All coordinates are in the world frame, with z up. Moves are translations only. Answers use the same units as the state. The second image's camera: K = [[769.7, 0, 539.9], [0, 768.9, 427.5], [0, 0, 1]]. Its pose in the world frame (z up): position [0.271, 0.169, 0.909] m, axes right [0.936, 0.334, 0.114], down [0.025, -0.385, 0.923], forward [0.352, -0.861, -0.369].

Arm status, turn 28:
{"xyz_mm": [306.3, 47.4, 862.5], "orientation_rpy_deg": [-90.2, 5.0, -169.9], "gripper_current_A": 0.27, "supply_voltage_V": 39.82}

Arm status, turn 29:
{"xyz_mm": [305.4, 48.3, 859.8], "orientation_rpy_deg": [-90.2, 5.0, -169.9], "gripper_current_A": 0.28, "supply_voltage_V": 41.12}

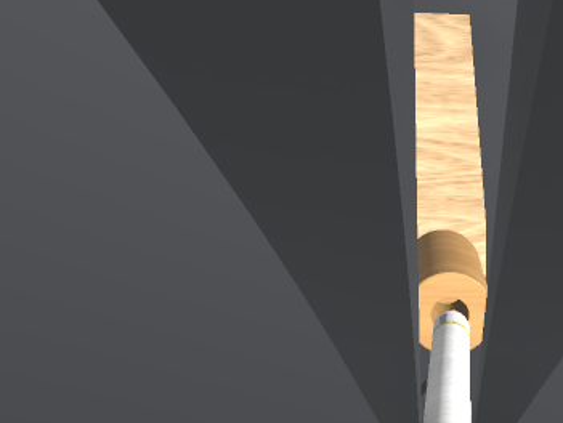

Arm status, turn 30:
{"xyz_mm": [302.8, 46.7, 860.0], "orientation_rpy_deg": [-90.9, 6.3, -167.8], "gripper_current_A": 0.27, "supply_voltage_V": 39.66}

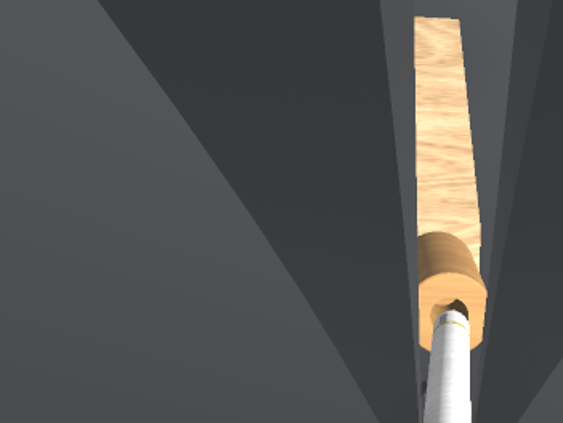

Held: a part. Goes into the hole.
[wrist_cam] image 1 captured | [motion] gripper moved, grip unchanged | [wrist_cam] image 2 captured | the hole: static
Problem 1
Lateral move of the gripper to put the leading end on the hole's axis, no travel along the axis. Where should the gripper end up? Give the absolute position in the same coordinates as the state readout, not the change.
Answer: [302.8, 44.4, 861.8]

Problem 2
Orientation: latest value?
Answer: [-90.9, 6.3, -167.8]
